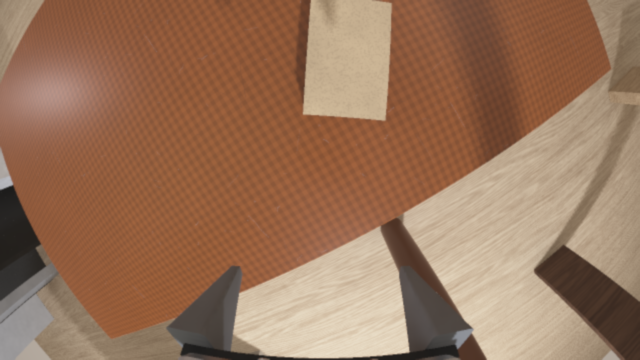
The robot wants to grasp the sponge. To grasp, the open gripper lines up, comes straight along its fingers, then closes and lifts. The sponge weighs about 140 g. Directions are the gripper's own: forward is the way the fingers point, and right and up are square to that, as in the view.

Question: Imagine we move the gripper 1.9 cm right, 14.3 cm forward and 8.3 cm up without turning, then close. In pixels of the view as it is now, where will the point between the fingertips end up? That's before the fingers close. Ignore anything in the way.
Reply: [344, 57]

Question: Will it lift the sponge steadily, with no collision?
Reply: Yes.

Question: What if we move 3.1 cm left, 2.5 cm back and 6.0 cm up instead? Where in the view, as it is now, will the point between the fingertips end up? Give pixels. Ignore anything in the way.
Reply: [202, 190]

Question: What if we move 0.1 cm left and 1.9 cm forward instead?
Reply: [318, 244]

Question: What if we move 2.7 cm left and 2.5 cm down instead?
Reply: [269, 300]

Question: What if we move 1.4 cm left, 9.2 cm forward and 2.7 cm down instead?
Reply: [304, 205]
